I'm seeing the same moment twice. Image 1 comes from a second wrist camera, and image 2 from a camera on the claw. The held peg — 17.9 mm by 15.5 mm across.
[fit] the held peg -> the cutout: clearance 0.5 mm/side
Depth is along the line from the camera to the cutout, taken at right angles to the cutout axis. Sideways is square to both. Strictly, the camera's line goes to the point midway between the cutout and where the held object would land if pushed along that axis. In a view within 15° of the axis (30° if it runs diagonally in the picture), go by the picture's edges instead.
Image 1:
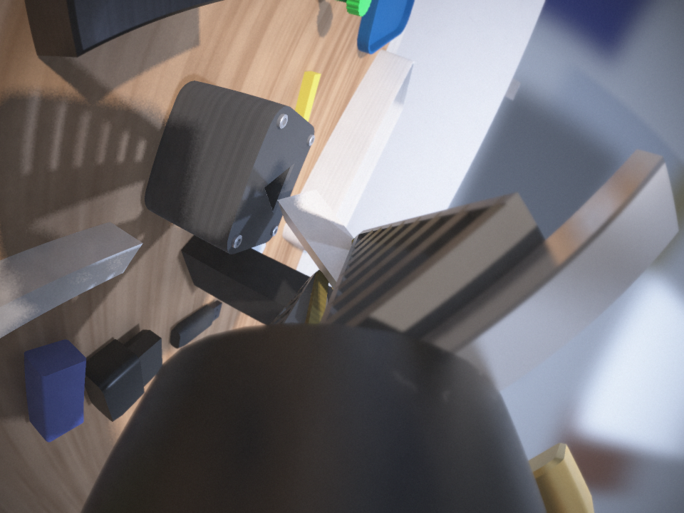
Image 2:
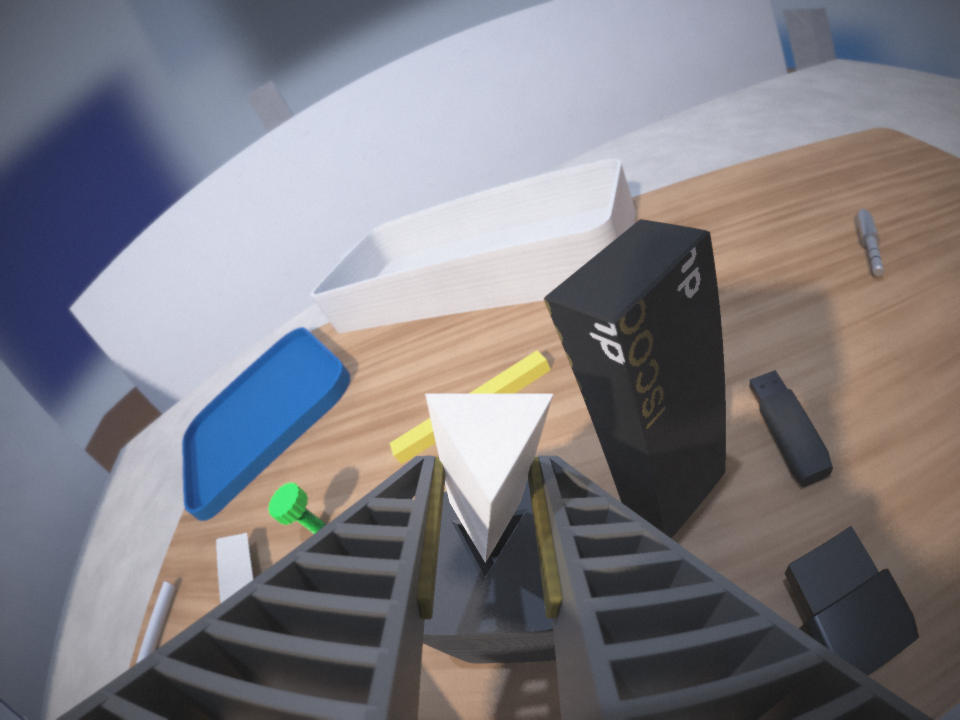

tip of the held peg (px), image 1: [292, 203]
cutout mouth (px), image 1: [278, 188]
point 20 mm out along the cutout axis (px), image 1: [325, 209]
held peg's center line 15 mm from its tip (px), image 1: [315, 234]
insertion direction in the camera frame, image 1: [-0.90, -0.42, 0.08]
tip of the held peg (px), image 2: [485, 522]
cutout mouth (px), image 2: [486, 536]
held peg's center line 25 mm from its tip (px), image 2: [486, 493]
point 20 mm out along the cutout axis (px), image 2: [451, 499]
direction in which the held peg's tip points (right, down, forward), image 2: [0.00, 0.56, 0.83]
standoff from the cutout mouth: 7.6 mm
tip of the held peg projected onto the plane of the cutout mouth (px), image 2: [497, 535]
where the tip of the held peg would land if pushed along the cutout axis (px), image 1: [275, 196]
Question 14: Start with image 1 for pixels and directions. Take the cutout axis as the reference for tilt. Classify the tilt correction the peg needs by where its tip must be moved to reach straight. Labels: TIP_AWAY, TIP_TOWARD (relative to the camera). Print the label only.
TIP_TOWARD
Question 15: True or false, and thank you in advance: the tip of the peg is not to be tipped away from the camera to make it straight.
True
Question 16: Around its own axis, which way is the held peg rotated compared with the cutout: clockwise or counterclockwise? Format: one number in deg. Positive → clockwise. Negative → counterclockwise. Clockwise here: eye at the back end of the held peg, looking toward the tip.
-1
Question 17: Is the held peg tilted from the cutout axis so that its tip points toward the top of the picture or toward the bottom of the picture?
up
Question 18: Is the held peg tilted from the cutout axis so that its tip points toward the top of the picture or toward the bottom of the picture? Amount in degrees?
26 degrees up
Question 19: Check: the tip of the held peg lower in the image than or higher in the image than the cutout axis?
lower
